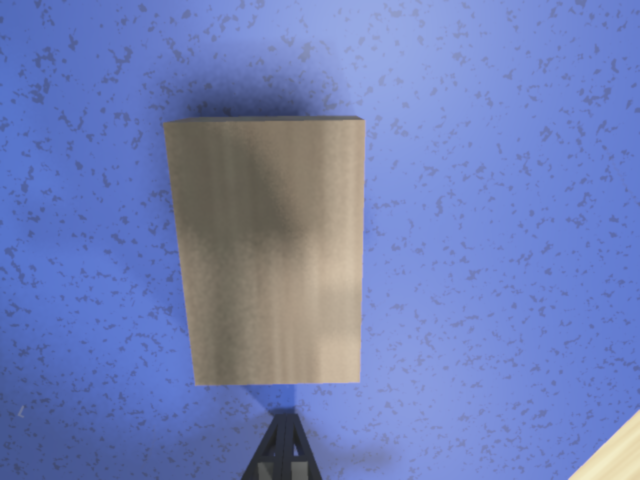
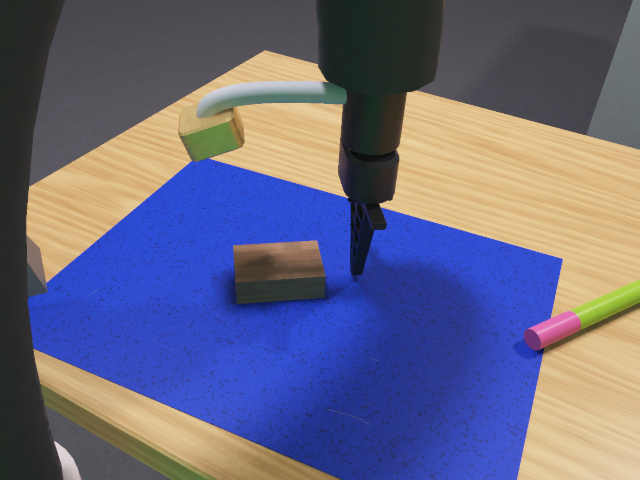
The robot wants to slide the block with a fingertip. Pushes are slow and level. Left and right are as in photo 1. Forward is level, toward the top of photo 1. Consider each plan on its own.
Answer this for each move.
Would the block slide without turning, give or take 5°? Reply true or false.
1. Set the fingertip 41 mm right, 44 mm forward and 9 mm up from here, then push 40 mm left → false
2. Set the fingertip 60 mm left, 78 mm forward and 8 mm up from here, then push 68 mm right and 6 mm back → false
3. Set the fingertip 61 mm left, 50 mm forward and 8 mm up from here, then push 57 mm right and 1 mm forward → false
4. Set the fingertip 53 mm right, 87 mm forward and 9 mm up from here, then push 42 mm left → false
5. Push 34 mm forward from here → true
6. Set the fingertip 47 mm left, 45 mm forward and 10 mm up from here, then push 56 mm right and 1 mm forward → false
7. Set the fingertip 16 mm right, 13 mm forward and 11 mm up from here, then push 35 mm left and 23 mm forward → false
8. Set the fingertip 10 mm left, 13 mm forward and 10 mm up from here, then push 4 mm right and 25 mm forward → true
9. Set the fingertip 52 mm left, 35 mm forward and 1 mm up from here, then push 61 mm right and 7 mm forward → false
